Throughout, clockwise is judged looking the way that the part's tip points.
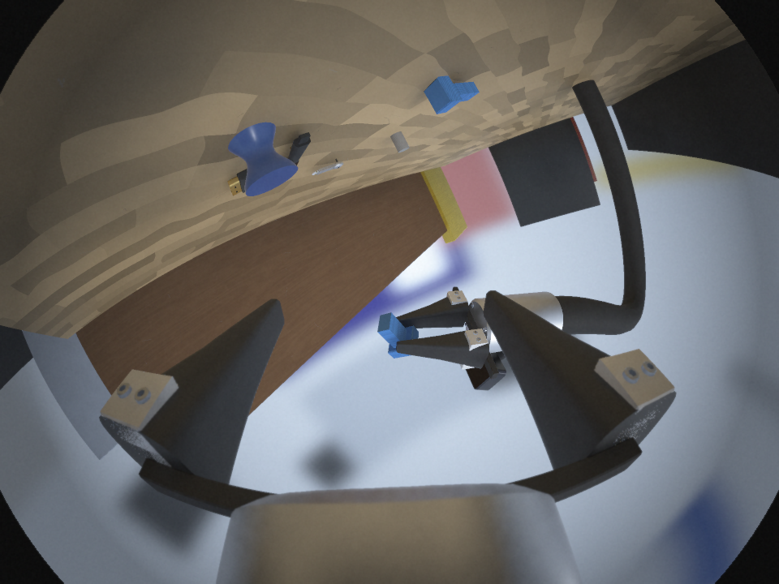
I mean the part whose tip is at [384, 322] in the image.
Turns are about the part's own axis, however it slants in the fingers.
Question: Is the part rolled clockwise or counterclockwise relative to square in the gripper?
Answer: counterclockwise

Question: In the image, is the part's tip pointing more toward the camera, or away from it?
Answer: toward
